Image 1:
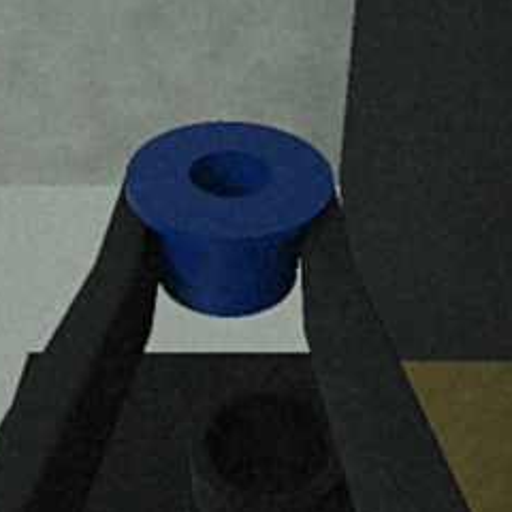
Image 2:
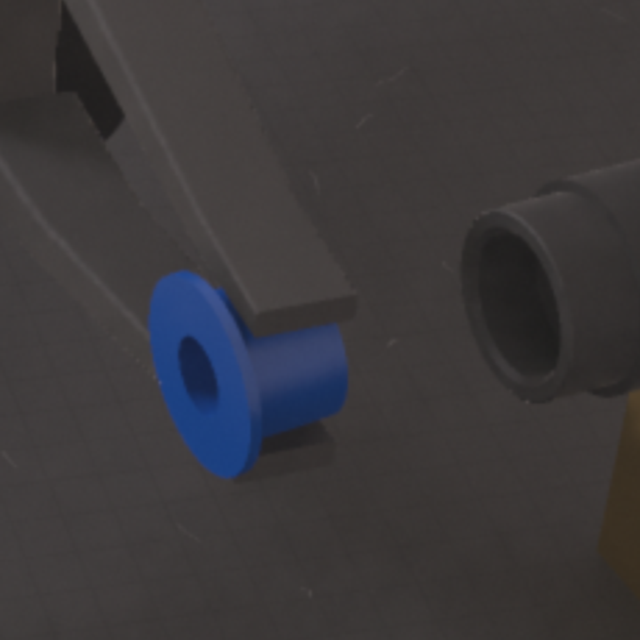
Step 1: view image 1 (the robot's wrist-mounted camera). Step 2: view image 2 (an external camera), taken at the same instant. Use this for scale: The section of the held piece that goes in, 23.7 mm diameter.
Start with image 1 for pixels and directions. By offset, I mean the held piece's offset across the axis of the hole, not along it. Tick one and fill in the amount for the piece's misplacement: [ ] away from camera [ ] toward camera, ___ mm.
Away from camera, 3.7 mm
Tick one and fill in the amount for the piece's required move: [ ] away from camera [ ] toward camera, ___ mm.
Toward camera, 3.7 mm
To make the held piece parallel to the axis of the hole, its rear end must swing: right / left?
left
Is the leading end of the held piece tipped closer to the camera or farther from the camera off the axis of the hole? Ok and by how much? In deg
0°
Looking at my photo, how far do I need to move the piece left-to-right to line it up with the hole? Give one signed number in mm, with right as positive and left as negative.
+7.1 mm
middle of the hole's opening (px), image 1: (270, 437)
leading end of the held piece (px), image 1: (227, 268)
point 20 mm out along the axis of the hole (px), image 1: (270, 369)
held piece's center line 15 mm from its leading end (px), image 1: (229, 196)
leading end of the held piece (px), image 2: (308, 341)
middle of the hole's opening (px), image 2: (513, 306)
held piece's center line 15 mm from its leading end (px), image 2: (223, 368)
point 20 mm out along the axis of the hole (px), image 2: (407, 334)
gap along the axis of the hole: 41.2 mm
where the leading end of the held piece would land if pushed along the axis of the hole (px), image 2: (532, 283)
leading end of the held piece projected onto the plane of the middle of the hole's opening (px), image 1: (234, 423)
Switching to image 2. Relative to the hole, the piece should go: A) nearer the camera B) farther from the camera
B
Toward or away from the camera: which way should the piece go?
Away from the camera
